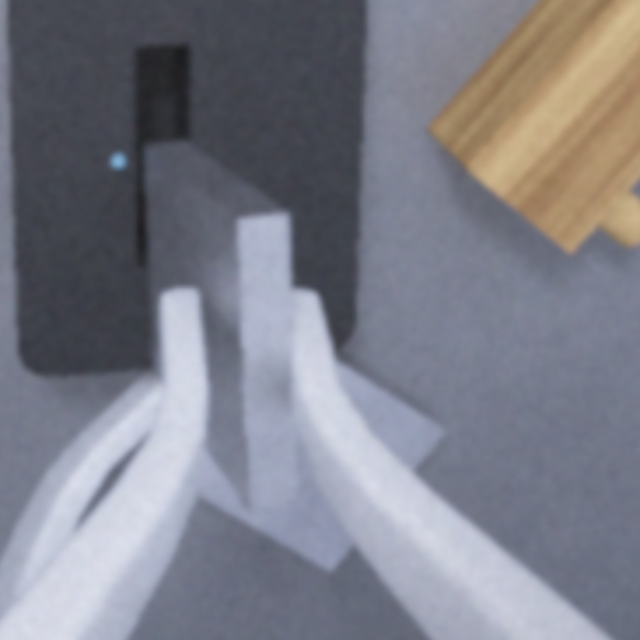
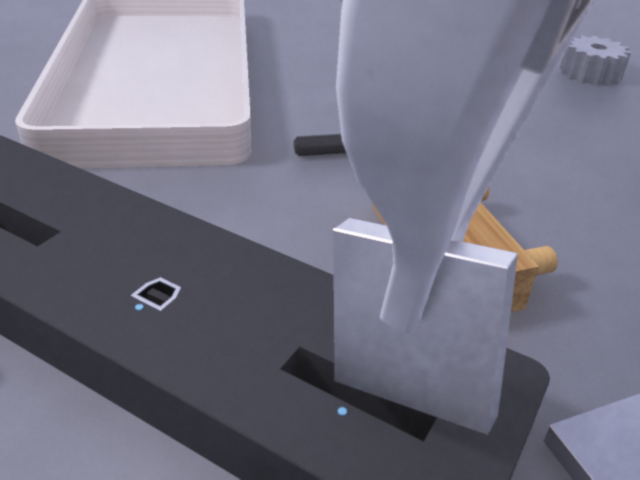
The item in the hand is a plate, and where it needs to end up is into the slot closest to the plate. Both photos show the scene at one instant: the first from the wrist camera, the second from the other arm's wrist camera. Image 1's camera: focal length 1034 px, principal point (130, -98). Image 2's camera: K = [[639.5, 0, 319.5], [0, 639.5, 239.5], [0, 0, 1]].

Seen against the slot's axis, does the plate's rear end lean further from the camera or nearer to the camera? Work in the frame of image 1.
nearer

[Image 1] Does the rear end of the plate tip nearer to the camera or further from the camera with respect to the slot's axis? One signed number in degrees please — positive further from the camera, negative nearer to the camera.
-6

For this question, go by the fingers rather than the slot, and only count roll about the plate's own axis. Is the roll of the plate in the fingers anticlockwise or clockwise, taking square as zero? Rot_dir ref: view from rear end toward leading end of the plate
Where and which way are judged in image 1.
anticlockwise

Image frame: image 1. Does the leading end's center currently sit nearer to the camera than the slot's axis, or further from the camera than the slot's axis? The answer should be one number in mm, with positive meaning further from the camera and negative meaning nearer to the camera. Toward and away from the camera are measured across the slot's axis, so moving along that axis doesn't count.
+12.8

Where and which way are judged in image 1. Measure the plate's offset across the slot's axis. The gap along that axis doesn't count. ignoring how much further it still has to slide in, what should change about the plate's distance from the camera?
make it closer

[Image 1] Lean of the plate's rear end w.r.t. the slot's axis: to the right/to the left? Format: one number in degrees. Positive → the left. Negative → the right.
-12

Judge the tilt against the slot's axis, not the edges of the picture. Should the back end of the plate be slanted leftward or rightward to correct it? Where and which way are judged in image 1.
It should be slanted leftward.

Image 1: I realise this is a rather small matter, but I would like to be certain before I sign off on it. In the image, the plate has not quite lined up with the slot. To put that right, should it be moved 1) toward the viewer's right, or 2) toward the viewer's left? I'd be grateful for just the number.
1

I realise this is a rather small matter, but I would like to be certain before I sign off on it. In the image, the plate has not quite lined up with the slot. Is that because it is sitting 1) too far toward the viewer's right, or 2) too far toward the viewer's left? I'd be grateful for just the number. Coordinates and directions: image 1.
2
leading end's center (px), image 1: (169, 255)
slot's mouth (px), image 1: (162, 157)
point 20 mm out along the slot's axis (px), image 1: (184, 217)
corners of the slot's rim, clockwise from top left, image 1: (134, 46), (190, 43), (189, 263), (136, 267)
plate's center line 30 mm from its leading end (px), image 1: (242, 334)
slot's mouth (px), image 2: (357, 390)
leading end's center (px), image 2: (412, 398)
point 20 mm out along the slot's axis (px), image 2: (364, 331)
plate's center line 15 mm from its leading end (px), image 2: (415, 341)
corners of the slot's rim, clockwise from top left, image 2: (299, 346), (439, 413), (423, 441), (279, 369)
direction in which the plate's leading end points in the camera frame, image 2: [0.02, 0.91, 0.42]
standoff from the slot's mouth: 6.6 mm
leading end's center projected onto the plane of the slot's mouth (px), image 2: (409, 416)
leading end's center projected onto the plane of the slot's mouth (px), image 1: (162, 234)

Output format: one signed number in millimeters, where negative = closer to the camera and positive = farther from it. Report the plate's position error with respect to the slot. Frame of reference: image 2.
-4.6

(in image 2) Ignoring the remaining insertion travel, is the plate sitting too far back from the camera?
No.

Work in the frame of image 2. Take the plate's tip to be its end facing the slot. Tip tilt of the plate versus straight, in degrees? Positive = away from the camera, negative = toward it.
-12°

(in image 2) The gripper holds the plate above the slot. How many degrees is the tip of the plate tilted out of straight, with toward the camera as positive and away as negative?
+12°

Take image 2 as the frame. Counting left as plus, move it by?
12.7 mm

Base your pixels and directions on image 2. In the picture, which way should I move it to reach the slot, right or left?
left
